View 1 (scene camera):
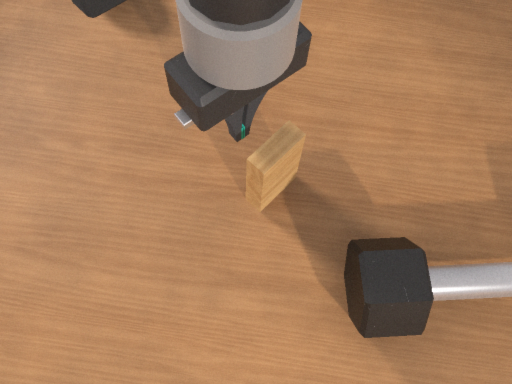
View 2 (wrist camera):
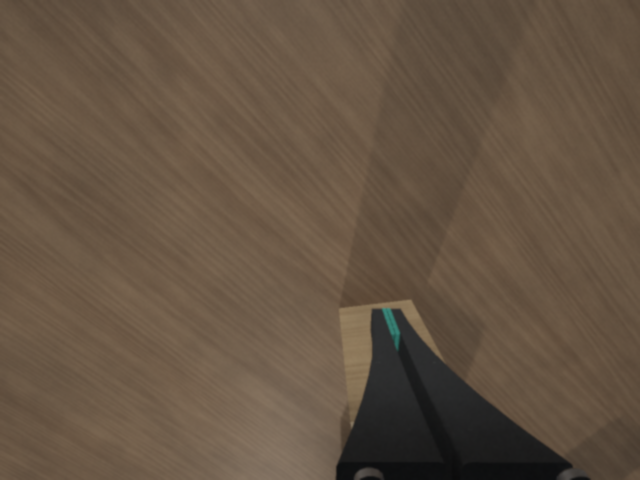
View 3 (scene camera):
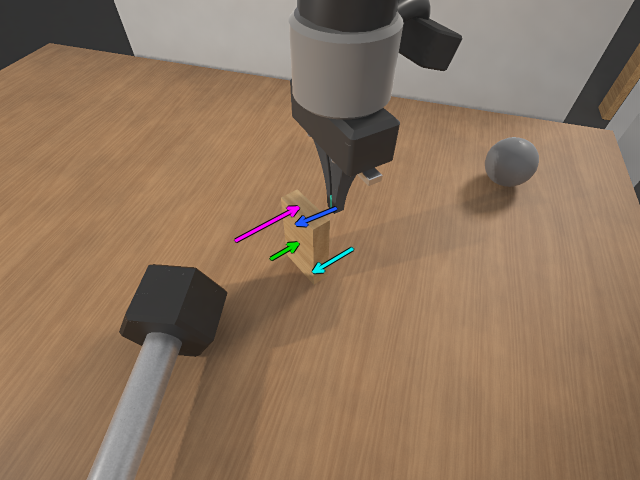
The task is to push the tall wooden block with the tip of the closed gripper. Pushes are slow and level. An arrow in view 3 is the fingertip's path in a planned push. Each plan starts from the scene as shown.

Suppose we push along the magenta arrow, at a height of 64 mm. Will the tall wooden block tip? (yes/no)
yes

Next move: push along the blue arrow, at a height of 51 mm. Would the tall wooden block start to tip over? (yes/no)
yes
